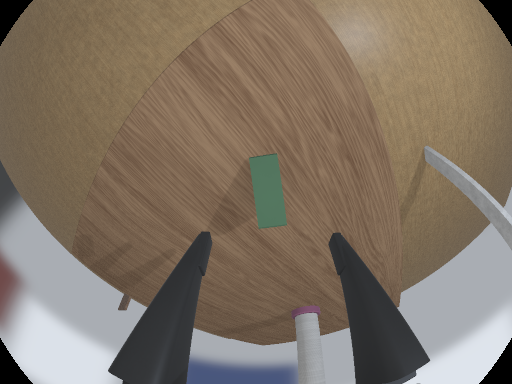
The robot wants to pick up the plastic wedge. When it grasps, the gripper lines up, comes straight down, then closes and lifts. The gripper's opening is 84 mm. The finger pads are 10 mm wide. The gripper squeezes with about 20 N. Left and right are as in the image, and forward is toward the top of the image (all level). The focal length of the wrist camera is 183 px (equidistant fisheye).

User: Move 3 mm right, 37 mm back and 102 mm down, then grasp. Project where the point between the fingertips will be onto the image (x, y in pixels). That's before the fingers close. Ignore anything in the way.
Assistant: (269, 196)

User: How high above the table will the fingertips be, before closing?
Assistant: 2 mm

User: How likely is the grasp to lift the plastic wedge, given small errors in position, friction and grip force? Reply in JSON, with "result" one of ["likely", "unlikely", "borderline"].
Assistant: {"result": "likely"}
